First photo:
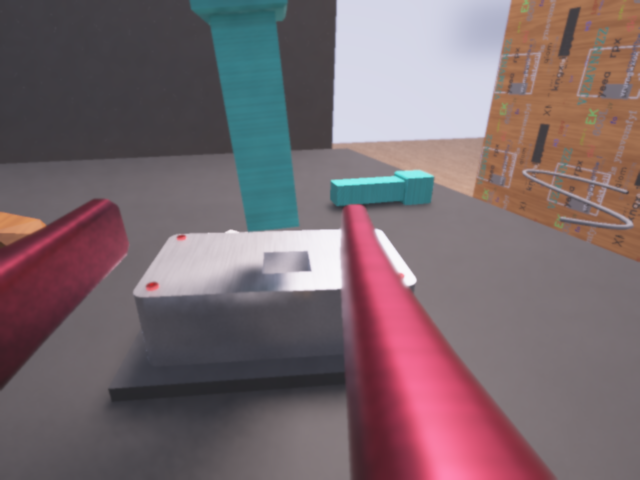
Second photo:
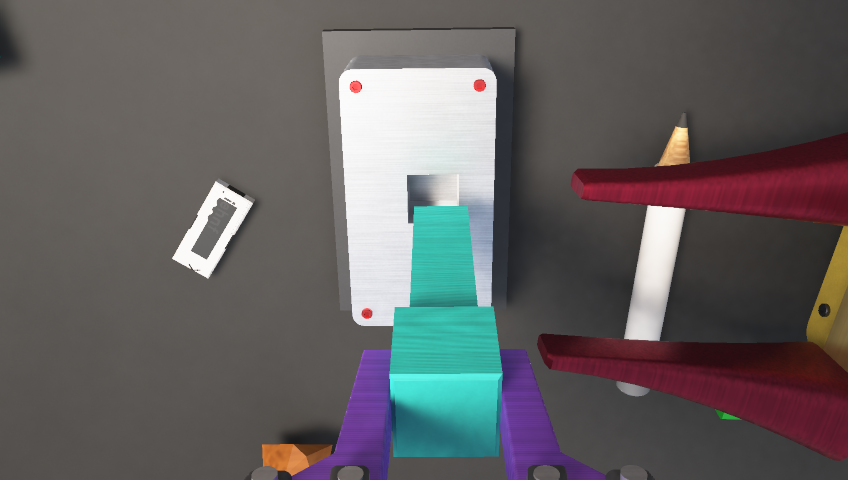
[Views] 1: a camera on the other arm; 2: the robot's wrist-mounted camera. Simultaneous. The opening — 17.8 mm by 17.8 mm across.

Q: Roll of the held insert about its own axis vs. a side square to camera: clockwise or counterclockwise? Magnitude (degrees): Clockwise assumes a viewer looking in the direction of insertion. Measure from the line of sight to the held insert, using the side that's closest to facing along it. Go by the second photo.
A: 1.1 degrees clockwise
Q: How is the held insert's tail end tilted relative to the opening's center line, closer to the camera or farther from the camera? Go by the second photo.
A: farther
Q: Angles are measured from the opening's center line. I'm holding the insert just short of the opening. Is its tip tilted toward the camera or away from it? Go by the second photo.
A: Toward the camera.
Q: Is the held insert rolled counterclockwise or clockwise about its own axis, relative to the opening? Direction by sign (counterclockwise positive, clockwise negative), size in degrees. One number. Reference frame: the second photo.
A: 0.0
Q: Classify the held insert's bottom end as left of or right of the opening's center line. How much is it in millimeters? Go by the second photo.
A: 2.5 mm right
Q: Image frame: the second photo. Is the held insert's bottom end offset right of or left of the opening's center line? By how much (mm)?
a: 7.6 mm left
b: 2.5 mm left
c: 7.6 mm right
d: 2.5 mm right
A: d
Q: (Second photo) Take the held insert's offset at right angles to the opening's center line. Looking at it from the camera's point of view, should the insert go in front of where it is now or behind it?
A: front
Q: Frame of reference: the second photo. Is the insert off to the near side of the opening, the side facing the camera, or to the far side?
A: far
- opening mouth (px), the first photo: [286, 261]
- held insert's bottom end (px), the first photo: [273, 220]
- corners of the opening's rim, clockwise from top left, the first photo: [263, 252], [308, 250], [312, 271], [262, 273]
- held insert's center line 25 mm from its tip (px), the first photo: [263, 148]
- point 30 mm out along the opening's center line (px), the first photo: [285, 184]
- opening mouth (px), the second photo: [433, 199]
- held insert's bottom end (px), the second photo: [441, 229]
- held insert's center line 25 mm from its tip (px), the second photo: [442, 269]
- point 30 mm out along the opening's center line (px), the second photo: [433, 232]
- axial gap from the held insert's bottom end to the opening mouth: 17.6 mm
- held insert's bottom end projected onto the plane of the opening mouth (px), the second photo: [440, 210]
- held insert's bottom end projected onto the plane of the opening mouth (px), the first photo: [275, 264]
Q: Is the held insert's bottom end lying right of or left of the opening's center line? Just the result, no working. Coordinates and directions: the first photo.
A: left
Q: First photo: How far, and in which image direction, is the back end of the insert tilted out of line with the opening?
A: 5.8° to the left
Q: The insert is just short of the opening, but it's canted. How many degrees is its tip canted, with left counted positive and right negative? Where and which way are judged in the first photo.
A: -5.8°
